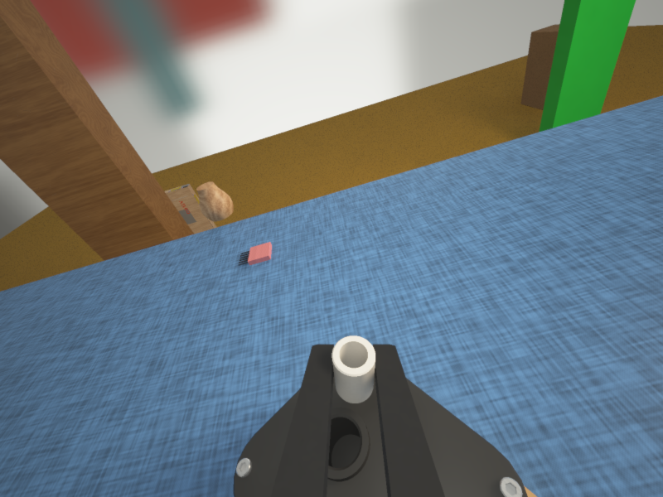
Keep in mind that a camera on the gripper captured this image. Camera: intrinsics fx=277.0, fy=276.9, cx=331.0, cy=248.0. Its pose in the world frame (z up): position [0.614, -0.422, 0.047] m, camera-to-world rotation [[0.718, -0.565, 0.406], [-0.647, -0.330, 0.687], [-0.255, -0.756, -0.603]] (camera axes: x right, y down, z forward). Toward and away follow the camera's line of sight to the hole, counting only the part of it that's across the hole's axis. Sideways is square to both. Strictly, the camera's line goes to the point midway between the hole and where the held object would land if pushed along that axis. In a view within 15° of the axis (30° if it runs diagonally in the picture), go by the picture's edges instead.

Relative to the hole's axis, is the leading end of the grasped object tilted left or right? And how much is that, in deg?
left, 9°
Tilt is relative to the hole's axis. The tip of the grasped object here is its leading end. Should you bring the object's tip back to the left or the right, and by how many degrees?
The right, 9°
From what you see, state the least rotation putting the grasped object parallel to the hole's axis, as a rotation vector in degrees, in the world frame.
[-8, -7, 0]
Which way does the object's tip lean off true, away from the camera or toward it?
Away
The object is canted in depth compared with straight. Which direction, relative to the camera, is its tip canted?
Away from the camera
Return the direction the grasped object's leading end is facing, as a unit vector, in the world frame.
[-0.13, 0.14, -0.98]
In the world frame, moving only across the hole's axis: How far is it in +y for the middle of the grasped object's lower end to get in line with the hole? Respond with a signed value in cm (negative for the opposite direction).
-0.5
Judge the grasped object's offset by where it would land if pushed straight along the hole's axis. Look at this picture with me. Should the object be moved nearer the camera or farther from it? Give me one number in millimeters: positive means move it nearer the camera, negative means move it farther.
+8 mm
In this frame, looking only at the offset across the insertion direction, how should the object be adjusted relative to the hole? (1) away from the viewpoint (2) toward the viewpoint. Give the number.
2
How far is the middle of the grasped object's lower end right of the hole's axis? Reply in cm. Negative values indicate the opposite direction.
1.1
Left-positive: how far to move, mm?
11 mm
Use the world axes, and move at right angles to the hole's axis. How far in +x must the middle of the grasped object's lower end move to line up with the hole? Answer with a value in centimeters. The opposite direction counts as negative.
-1.3
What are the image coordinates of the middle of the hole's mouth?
[338, 440]
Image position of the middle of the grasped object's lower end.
[354, 383]
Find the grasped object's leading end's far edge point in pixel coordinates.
[344, 367]
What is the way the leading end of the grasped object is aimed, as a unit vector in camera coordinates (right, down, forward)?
[0.06, 0.77, 0.64]
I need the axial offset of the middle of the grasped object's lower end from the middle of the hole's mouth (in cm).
0.3 cm
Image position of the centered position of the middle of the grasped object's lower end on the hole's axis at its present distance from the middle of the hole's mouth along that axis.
[335, 435]
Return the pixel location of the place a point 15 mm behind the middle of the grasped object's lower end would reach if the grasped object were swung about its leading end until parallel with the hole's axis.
[341, 355]
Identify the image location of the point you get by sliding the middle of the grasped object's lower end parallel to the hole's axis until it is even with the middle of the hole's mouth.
[356, 388]
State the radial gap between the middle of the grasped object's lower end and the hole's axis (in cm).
1.4 cm
